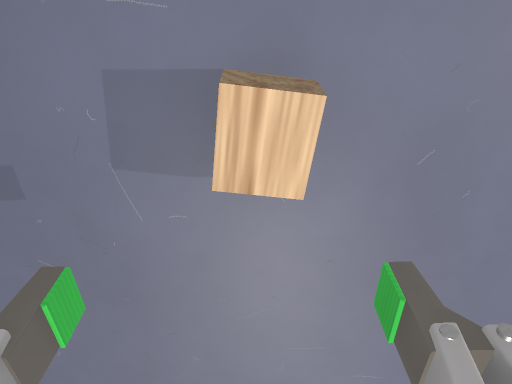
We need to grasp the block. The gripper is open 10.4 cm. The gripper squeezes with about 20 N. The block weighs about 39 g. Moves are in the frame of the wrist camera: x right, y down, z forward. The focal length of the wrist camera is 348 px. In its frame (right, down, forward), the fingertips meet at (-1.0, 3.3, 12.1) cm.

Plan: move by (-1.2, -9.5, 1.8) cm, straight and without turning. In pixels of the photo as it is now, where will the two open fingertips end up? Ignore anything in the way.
(70, 38) and (330, 34)

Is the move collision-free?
Yes.

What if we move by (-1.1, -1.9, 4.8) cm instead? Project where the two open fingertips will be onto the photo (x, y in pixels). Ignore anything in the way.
(106, 221) and (321, 218)
